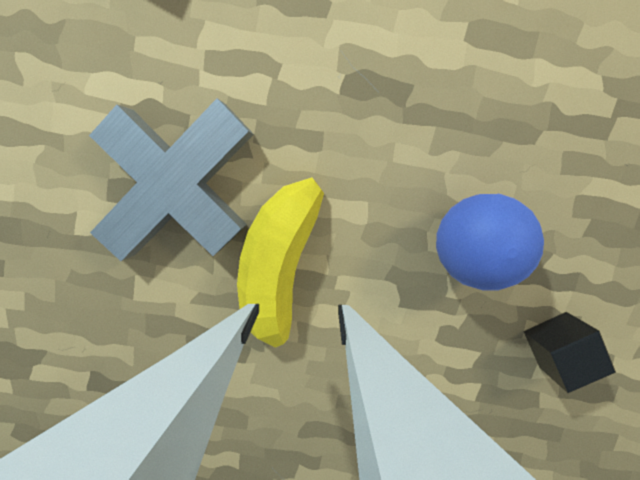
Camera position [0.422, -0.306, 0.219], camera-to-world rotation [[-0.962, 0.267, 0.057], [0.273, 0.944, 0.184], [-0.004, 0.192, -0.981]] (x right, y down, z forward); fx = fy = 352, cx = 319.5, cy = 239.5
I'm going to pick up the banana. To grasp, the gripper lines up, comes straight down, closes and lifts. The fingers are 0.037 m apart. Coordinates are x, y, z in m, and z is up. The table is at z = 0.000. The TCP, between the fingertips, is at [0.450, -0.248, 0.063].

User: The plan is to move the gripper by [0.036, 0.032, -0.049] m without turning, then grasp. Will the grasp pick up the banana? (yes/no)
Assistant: no

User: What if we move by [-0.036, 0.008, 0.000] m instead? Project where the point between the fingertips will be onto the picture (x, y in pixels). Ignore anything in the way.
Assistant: [377, 303]

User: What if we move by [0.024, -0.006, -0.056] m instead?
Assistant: [265, 274]

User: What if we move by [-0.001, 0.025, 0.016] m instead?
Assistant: [314, 374]
